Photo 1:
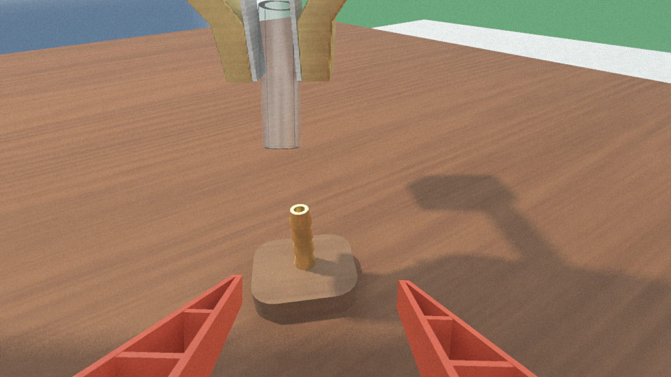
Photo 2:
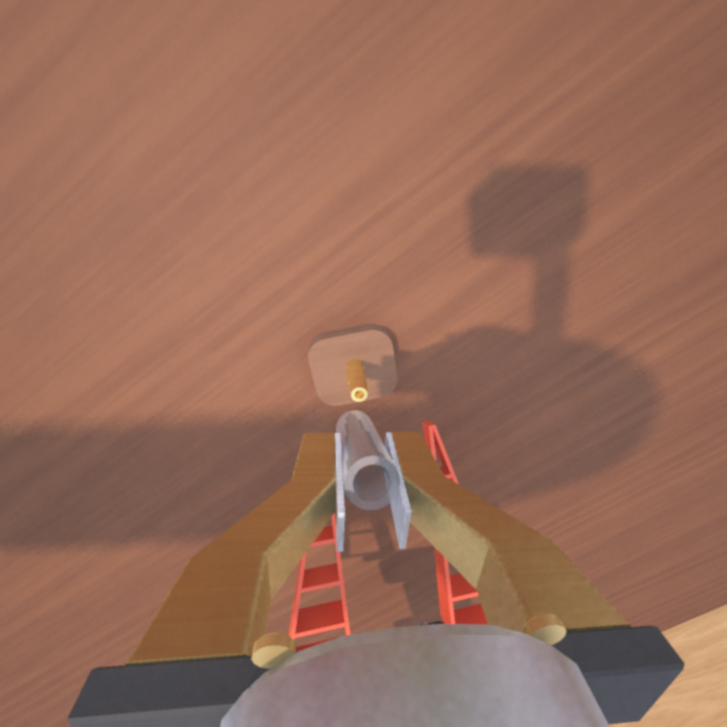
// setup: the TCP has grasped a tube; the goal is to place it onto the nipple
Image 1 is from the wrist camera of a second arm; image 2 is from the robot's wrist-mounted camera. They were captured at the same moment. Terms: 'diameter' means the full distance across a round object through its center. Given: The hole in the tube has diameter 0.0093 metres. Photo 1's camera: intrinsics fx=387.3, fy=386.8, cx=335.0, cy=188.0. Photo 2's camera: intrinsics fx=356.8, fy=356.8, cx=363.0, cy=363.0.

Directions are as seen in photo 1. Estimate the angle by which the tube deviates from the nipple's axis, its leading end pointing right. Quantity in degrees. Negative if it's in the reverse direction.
-5.7

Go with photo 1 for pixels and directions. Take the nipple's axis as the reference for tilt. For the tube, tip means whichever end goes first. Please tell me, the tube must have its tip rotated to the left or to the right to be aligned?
To the right.

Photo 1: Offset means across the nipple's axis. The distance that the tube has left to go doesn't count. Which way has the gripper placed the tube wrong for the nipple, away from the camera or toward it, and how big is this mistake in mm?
Away from the camera, 2.0 mm.

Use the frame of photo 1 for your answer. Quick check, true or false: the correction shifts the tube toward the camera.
True

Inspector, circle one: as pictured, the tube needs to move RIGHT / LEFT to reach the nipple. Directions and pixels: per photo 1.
Right

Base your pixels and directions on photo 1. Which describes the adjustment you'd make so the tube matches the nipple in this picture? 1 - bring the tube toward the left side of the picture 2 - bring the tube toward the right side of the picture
2

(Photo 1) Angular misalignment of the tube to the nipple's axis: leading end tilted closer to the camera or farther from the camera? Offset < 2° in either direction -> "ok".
closer
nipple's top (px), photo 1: (299, 209)
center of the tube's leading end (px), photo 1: (281, 147)
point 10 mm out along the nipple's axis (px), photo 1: (296, 187)
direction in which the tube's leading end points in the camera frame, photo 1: [0.00, 0.98, 0.20]
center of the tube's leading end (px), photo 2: (354, 428)
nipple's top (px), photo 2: (359, 394)
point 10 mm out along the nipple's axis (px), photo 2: (361, 407)
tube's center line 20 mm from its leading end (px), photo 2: (360, 446)
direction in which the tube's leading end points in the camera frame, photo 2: [-0.12, -0.10, 0.99]
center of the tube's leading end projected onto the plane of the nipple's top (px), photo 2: (350, 392)
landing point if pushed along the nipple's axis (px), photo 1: (289, 207)

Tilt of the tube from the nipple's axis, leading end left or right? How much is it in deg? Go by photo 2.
3.8° left

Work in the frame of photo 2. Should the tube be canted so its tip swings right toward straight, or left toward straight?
Right
